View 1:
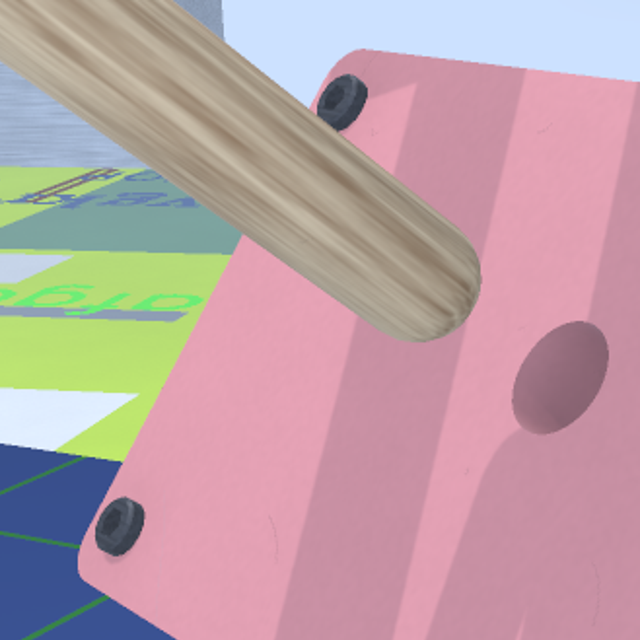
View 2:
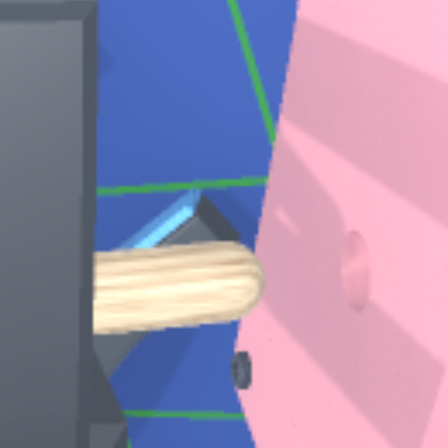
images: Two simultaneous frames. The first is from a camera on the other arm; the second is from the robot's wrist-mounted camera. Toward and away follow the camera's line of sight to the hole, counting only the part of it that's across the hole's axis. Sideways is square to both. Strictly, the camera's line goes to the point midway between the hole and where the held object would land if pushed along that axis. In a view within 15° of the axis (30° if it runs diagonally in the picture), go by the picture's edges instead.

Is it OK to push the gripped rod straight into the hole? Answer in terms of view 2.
Yes. It's lined up and straight, so slide it straight in.

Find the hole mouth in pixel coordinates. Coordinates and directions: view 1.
(559, 377)

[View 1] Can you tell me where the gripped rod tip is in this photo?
(457, 308)

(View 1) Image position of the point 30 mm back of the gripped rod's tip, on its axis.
(99, 39)

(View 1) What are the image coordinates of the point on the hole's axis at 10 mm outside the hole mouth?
(461, 311)

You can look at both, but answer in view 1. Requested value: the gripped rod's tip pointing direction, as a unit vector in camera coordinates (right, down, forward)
[0.63, 0.41, 0.66]

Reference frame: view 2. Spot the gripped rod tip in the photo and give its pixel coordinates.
(262, 277)

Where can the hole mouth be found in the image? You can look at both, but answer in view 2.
(356, 271)

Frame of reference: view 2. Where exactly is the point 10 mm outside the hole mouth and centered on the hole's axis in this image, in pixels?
(265, 277)

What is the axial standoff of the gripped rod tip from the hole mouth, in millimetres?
10 mm

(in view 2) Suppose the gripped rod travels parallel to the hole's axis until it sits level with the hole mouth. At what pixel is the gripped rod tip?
(356, 271)

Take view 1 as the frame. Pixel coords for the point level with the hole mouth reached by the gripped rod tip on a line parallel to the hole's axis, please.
(559, 377)
